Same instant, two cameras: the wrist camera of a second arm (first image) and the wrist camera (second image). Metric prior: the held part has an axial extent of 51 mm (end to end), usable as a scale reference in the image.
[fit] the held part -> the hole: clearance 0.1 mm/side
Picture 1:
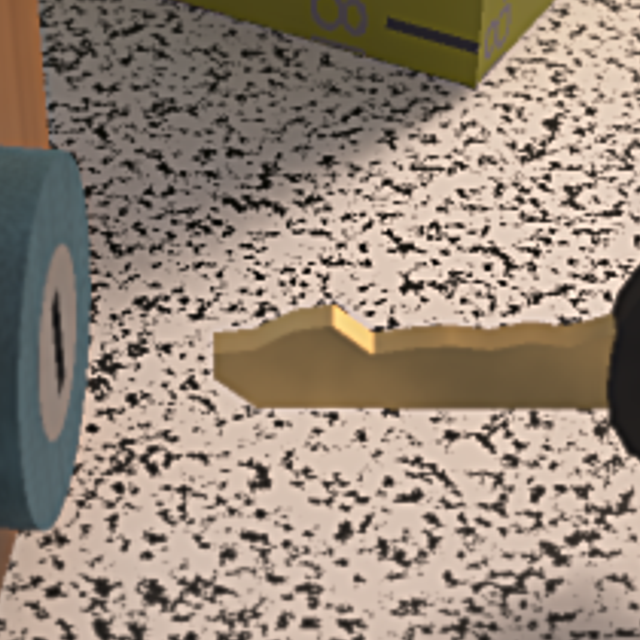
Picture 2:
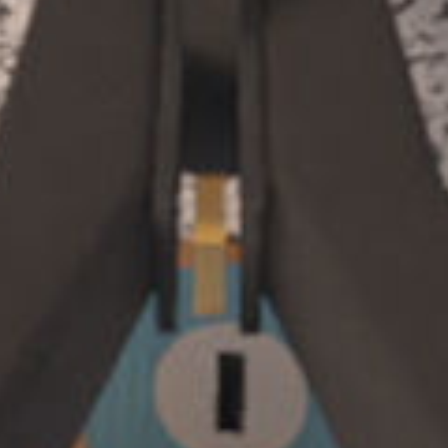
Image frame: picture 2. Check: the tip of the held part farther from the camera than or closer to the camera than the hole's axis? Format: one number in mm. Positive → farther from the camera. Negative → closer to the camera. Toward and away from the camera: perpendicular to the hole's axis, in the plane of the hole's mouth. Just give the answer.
2.0
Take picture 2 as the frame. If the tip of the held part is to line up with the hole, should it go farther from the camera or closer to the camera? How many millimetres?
2.0 mm closer
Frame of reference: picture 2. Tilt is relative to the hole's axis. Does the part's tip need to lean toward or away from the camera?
It needs to lean toward the camera.
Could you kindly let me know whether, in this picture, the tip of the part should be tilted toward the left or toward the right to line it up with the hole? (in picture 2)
The tip should be tilted toward the left.
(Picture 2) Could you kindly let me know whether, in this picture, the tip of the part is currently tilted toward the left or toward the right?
The tip is tilted toward the right.
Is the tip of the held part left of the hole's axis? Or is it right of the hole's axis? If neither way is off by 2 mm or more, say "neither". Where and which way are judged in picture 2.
left
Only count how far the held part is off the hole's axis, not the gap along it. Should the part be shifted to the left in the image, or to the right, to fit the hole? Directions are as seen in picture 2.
It should be shifted to the right.
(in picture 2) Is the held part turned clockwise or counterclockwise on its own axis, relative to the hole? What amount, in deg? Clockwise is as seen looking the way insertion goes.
2° counterclockwise
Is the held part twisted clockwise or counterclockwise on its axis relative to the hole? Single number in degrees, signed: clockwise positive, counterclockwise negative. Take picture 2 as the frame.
-2
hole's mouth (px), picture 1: (57, 343)
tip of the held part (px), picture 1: (214, 355)
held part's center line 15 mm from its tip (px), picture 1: (420, 357)
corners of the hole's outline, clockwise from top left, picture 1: (57, 284), (64, 376), (58, 400), (50, 308)
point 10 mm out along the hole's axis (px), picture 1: (199, 353)
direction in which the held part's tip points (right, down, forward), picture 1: [-1.00, 0.00, -0.05]
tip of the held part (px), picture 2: (208, 302)
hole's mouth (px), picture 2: (230, 392)
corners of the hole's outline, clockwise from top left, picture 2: (216, 350), (246, 352), (244, 435), (214, 432)
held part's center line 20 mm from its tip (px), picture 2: (210, 169)
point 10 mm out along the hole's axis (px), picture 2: (241, 334)
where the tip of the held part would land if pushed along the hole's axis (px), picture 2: (199, 365)
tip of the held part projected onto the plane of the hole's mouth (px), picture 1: (67, 345)
